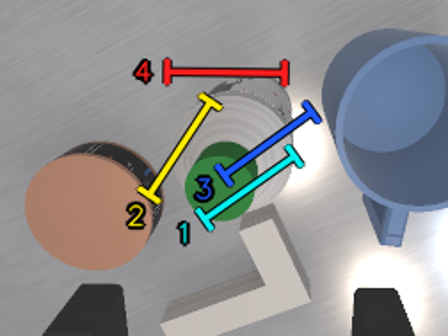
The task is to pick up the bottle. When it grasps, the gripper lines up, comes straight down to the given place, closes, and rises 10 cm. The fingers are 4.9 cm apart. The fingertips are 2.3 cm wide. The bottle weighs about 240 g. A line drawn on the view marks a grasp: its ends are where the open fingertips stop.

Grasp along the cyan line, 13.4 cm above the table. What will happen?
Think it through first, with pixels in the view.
Open fingertips: [204, 219] and [294, 156]
Way in: clear.
The fingers overlap it by 1.3 cm from their tips.
Width at the pads: 2.7 cm
Once gripped, the pads press on it head-on.
Weight: about 240 g
Center of mass: [241, 135], 0.7 cm horizontally from the middle of where it's gripped
The pads can hold that.
Answer: It's held firmly, and lifts cleanly.
